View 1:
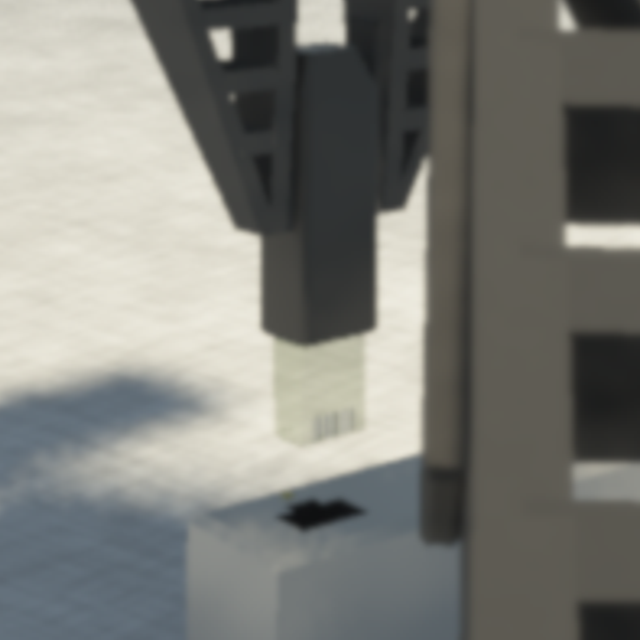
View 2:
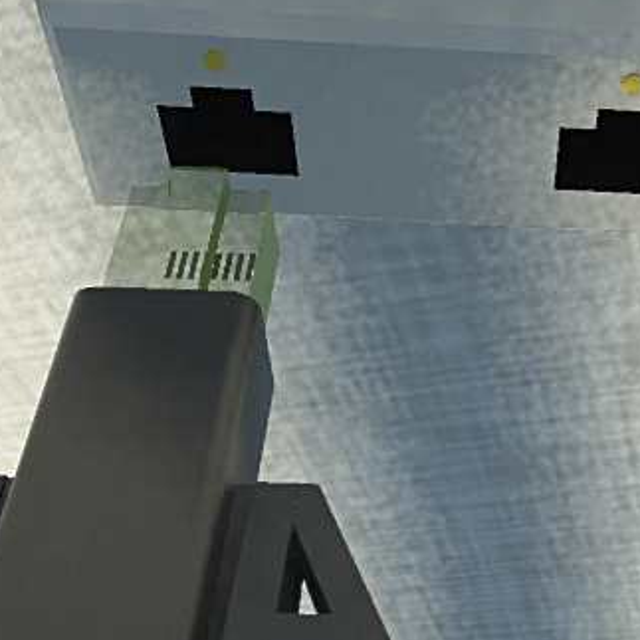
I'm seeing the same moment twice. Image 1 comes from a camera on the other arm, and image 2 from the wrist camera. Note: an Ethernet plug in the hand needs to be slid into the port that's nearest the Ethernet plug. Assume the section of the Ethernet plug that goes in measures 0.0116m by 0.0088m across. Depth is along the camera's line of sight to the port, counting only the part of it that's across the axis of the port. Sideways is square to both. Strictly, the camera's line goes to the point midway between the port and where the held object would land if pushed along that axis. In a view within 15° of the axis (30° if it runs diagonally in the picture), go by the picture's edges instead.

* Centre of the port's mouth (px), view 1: [322, 514]
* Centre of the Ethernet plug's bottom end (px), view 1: [319, 434]
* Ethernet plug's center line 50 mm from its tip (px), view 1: [318, 90]
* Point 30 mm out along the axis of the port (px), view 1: [327, 313]
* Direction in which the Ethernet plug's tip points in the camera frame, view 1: [0.00, 1.00, 0.09]
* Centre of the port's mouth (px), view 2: [229, 141]
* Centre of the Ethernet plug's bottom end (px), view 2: [208, 218]
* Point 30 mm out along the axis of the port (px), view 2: [175, 385]
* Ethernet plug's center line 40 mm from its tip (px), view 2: [115, 597]
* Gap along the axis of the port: 12 mm
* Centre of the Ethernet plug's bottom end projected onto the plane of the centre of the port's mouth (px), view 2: [228, 132]
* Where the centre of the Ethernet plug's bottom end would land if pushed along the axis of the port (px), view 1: [318, 512]

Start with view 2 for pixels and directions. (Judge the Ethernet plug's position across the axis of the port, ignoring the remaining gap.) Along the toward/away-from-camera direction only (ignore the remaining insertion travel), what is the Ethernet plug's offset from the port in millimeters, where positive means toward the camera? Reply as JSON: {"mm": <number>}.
{"mm": 1}

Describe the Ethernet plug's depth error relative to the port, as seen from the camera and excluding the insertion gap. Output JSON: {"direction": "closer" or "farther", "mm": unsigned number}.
{"direction": "closer", "mm": 1}

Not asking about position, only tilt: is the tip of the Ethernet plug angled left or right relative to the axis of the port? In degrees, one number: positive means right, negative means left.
0.7

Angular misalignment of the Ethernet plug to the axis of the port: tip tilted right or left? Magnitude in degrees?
Right, 0.7°

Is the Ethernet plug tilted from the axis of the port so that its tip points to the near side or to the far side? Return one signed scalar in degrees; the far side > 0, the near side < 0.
2.8

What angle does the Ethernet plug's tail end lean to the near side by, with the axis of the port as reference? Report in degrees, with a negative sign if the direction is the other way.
2.8
